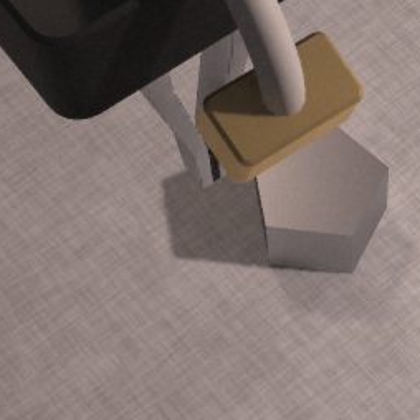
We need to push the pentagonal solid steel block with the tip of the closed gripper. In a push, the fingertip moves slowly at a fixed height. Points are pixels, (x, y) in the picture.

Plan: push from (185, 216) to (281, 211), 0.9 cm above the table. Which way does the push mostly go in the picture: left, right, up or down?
right

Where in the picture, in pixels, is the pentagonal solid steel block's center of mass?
(317, 199)

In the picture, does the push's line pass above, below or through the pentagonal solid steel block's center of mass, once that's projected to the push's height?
Through it

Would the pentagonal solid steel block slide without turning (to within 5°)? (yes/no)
yes
